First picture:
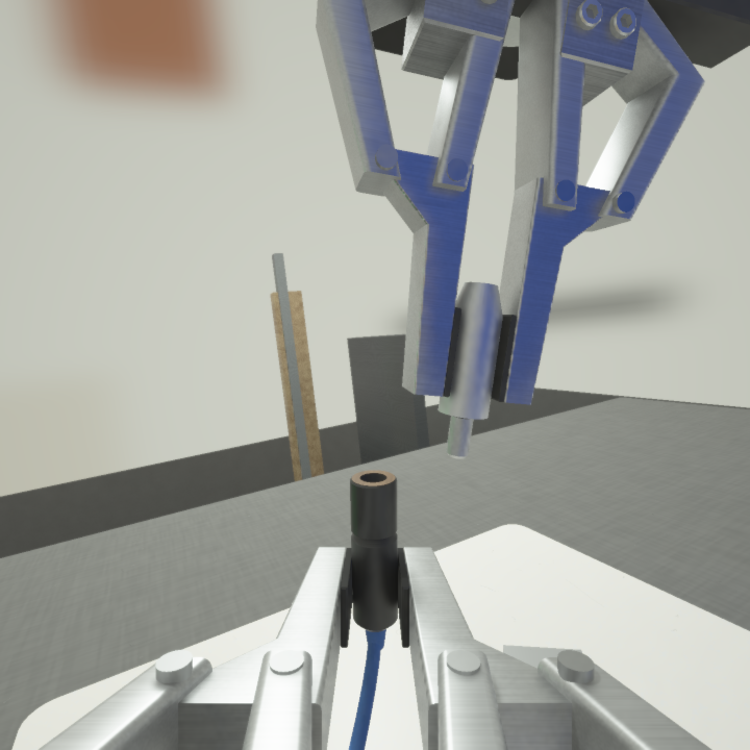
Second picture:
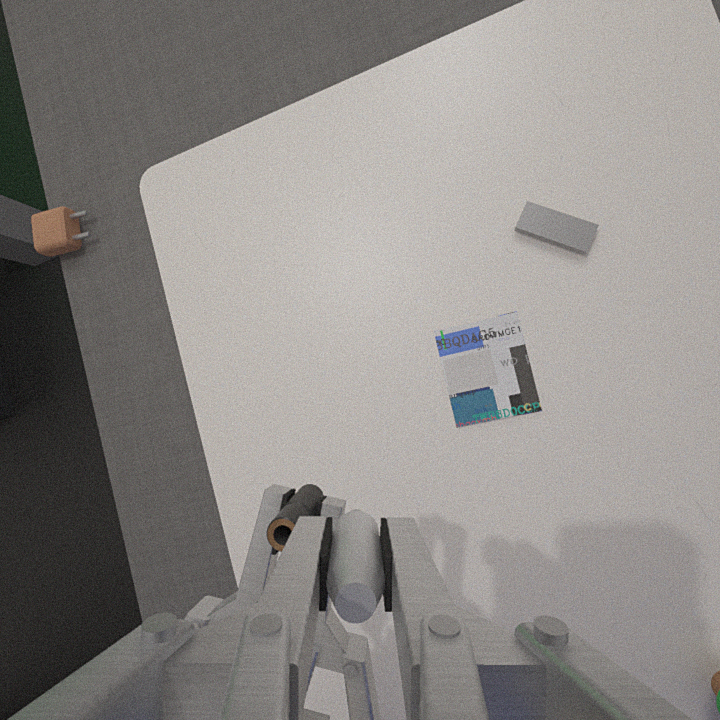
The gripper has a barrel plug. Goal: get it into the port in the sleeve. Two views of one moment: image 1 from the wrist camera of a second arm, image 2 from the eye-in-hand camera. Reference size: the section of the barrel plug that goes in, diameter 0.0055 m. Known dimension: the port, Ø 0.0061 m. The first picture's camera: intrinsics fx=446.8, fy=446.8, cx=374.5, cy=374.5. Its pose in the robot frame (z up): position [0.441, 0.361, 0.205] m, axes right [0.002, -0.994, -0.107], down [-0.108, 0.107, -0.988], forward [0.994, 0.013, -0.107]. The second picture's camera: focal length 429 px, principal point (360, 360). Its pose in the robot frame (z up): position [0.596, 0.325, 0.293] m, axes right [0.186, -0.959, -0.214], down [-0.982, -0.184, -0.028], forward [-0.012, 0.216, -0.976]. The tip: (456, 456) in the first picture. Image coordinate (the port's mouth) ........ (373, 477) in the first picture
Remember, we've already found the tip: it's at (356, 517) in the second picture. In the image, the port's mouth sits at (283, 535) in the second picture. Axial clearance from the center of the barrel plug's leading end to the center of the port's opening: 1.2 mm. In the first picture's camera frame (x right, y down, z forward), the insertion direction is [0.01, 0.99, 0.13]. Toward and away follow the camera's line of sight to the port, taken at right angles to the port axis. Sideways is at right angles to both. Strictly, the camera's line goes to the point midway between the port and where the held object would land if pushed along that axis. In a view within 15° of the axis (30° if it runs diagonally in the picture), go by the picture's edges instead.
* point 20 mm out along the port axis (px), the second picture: (258, 568)
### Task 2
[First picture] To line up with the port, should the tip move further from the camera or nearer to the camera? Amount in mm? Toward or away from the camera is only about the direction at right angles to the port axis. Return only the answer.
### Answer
nearer, 12.6 mm
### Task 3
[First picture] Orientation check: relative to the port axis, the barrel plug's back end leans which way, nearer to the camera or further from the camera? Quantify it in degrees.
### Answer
further, 2 deg
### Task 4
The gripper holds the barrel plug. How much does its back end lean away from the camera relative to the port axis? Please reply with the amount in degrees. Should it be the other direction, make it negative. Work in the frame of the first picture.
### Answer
+2
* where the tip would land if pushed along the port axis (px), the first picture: (456, 461)
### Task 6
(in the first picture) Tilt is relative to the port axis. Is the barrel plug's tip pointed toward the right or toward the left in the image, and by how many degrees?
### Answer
Toward the left, 7°
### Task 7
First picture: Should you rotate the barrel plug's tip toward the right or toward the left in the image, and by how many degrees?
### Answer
Toward the right, 7°
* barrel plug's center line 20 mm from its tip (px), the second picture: (356, 549)
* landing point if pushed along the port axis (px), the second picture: (356, 516)
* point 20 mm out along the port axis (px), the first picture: (372, 390)
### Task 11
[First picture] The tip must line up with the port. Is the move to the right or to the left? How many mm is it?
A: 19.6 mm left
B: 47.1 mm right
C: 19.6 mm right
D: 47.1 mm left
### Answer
A
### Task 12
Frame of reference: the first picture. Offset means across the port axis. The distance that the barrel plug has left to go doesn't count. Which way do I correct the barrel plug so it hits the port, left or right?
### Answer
left
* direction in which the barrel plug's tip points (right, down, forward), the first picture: [-0.12, 0.99, 0.11]
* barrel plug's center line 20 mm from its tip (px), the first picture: (467, 377)
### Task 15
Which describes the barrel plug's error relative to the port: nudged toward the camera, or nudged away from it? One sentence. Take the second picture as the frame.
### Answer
It's nudged toward the camera.
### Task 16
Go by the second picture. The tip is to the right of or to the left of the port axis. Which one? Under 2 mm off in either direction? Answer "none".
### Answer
right
